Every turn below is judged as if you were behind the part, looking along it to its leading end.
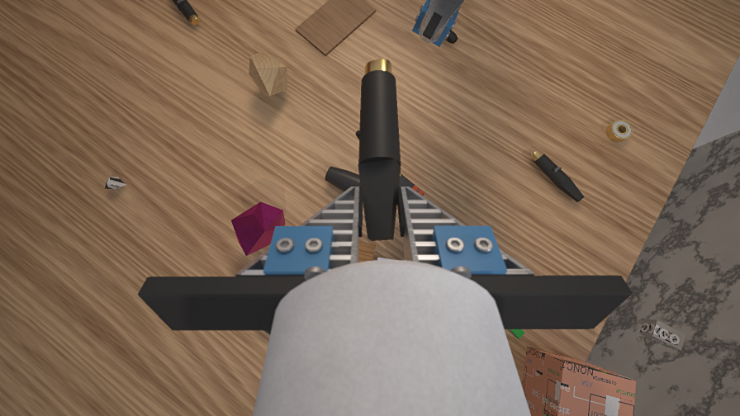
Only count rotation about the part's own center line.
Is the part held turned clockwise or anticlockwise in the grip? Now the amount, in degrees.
Anticlockwise, 18°
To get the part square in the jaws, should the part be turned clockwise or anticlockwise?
Clockwise
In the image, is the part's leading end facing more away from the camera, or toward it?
Away
